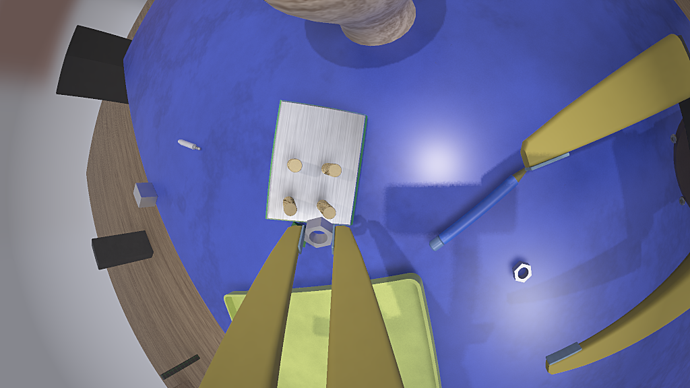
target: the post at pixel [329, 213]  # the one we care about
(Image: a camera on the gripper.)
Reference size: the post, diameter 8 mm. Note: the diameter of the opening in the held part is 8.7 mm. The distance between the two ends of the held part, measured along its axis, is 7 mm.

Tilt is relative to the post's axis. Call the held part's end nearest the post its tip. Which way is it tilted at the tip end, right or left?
right
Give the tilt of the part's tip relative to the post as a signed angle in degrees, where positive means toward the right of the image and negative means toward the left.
+14.4°
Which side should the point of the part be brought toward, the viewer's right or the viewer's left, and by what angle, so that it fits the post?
The viewer's left, 14.4°
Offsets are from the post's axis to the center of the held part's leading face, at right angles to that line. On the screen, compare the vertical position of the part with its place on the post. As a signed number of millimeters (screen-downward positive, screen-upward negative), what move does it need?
-1.2 mm
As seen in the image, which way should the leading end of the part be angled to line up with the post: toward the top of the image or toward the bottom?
bottom
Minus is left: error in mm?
-10.3 mm
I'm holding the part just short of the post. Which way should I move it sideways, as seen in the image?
Right.
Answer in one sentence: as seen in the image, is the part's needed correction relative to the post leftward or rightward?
Its needed correction is rightward.
